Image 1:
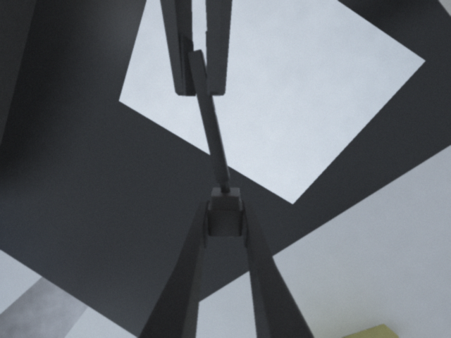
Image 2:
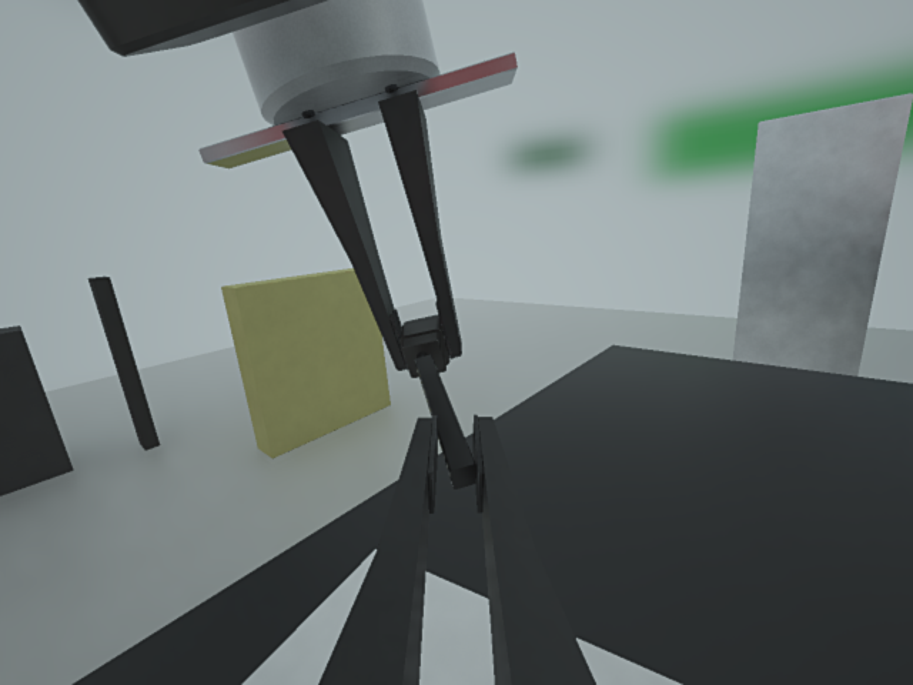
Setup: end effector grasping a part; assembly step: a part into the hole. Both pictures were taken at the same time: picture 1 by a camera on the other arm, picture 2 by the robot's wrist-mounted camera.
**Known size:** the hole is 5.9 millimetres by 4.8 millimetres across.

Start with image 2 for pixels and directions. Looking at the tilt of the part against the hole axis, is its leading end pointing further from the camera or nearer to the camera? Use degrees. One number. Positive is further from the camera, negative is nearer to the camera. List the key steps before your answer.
Leading end at [422, 356]
50 mm back along its center line: [445, 422]
If it were straight, that would be at [415, 431]
The difference has a component of 8.7 px nearer to the camera
At about 2.35 px/mm, that's 8.7 / 2.35 = 3.7 mm
Its tail end leans asin(3.7 / 50) = 4° that way, so its leading end points further from the camera
So: 4
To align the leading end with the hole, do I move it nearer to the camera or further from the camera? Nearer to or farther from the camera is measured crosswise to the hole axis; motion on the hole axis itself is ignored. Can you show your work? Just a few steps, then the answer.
Image 2: leading end at [422, 356], hole at [424, 360]
Image 1: leading end at [226, 191], hole at [225, 191]
Let g be the gap along the axis, d the offset away from image 2's camera, and s the offset to the right in image 2
s ≈ -1.1 mm
In image 2 it looks -1.3 mm out along the axis: 0.51 g + 0.86 d + 0.01 s = -1.3
In image 1 it looks 0.0 mm out along the axis: 0.95 g + 0.29 d + 0.11 s = 0.0
Solving: g = 0.7 mm, d = -1.9 mm
So: further
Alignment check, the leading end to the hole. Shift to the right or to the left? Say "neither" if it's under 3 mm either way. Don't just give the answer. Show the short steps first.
Leading end at [422, 356], hole at [424, 360]
Gap along the axis ≈ 0.7 mm
Pushed straight in, it lands at [422, 356]
Its miss has a component of 2.5 px to the left
Scale that way ≈ 2.25 px/mm
Offset = 2.5 / 2.25 = 1.1 mm
So: neither
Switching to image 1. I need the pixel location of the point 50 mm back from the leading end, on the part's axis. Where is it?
[206, 105]
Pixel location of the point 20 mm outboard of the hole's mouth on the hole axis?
[225, 158]
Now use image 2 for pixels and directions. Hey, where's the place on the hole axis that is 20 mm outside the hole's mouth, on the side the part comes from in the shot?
[422, 385]
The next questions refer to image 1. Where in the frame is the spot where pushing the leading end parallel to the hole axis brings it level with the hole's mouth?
[226, 192]
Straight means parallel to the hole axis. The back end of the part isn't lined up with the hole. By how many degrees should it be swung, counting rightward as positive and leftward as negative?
+12°
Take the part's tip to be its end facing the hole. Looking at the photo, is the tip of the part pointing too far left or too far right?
It's pointing too far right.
